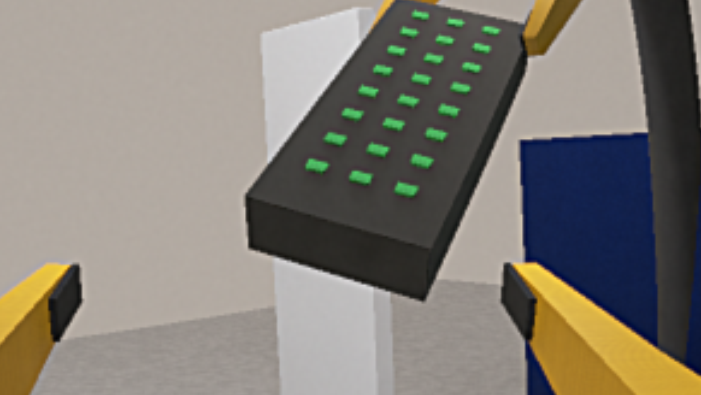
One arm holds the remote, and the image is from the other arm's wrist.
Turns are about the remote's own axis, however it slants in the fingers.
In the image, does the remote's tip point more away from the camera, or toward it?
Toward
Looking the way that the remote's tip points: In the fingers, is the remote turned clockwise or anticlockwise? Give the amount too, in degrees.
Anticlockwise, 20°
